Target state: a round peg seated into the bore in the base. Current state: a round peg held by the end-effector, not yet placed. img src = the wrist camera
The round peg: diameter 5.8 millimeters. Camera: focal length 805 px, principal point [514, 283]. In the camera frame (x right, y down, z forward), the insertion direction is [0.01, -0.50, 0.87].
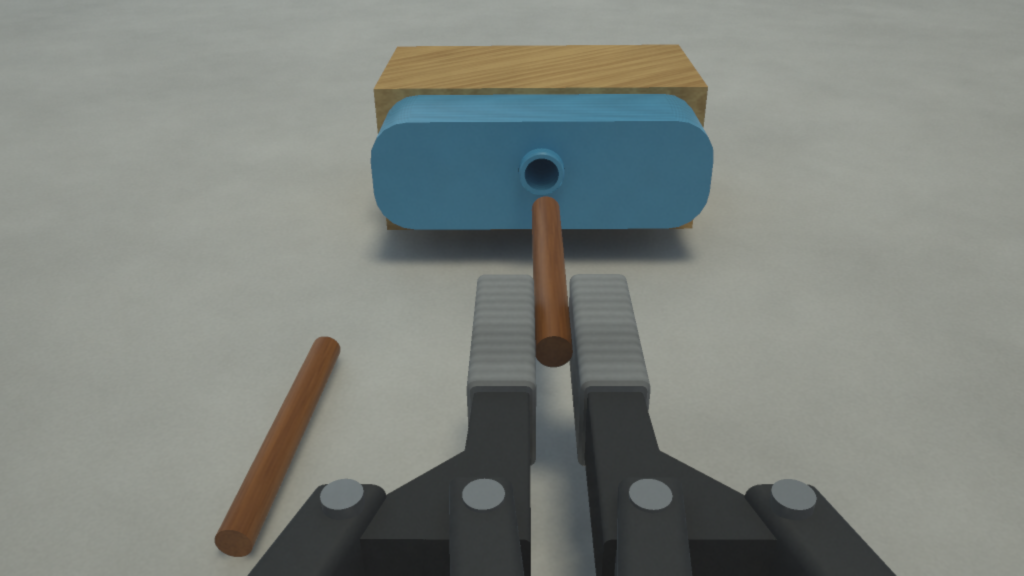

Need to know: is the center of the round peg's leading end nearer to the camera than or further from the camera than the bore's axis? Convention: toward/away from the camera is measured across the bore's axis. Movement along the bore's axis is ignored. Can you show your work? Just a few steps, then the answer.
Tip at [545, 209], bore at [541, 174]
Gap along the axis ≈ 21.4 mm
Pushed straight in, it lands at [543, 170]
Its miss has a component of 3.9 px nearer to the camera
Scale that way ≈ 4.04 px/mm
Offset = 3.9 / 4.04 = 1.0 mm
=> nearer
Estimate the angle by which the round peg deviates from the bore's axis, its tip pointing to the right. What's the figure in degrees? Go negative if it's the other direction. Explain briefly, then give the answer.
Tip at [545, 209]
50 mm back along its center line: [553, 344]
If it were straight, that would be at [553, 344]
The difference has a component of 0.0 px to the left
At about 6.48 px/mm, that's 0.0 / 6.48 = 0.0 mm
Its back end leans asin(0.0 / 50) = 0° that way
=> 0
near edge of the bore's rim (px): [540, 158]
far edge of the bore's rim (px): [542, 190]
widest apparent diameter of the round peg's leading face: 28 px
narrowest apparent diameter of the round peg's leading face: 25 px
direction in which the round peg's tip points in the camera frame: [0.01, -0.50, 0.87]
